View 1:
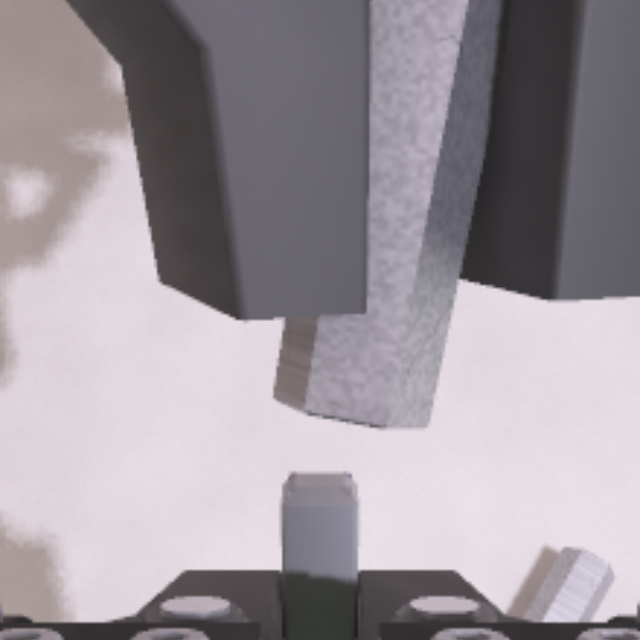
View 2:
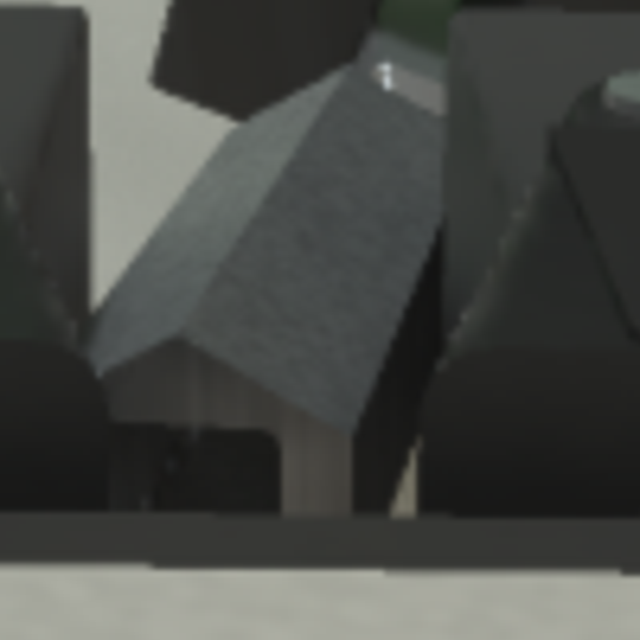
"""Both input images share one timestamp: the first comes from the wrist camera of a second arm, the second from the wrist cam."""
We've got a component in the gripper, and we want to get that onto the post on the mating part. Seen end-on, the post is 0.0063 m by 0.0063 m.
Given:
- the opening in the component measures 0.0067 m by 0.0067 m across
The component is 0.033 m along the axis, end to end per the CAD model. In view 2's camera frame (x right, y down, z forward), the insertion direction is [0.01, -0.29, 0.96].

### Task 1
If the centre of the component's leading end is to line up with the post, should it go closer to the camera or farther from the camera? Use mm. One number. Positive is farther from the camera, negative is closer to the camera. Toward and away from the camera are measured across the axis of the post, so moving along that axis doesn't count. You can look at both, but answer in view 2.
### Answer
-0.6
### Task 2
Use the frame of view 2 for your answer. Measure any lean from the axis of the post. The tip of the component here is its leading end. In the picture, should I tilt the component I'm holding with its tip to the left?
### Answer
Yes
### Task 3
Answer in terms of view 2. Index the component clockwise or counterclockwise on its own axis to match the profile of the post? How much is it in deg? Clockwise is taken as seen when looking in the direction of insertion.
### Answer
24 degrees clockwise
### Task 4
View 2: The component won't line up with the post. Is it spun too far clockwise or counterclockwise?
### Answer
It's spun 24° too far counterclockwise.
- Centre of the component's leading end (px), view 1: (349, 414)
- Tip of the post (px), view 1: (319, 479)
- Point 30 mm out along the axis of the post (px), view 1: (319, 70)
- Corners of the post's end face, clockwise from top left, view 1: (289, 470), (350, 470), (352, 489), (287, 489)
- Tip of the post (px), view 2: (415, 148)
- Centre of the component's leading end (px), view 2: (353, 200)
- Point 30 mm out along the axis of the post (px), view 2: (461, 372)
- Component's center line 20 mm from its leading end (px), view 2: (265, 364)
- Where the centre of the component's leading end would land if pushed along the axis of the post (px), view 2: (349, 171)
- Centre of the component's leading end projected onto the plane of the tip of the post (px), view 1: (349, 472)
